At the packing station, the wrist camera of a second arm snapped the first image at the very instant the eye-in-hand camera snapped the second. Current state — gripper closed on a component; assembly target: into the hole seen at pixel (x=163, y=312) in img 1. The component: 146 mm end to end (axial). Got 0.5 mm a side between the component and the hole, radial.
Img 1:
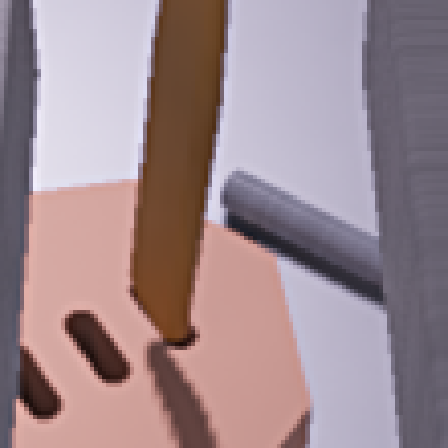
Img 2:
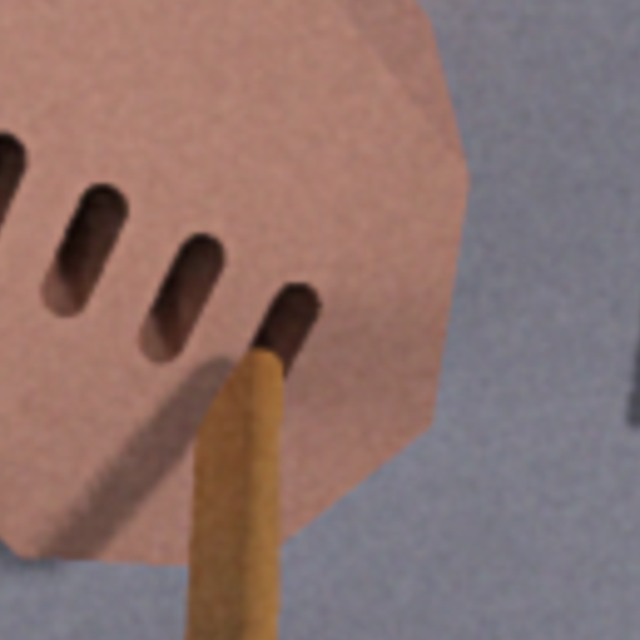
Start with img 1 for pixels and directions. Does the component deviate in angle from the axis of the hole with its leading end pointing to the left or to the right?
Left

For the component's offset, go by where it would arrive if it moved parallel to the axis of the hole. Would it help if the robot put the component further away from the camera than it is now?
Yes

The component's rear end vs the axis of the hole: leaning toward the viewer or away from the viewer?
Toward

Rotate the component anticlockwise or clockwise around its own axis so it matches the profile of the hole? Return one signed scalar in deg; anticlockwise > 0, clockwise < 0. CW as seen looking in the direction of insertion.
4

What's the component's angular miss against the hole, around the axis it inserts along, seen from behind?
4 degrees clockwise
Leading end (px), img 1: (157, 315)
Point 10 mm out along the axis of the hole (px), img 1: (162, 268)
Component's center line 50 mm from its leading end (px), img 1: (184, 90)
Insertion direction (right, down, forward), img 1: [0.00, 0.66, 0.75]
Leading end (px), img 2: (238, 381)
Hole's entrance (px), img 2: (275, 346)
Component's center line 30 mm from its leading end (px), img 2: (232, 569)
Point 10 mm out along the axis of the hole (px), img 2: (279, 392)
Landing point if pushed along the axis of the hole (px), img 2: (237, 360)
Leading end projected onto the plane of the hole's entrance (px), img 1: (157, 336)
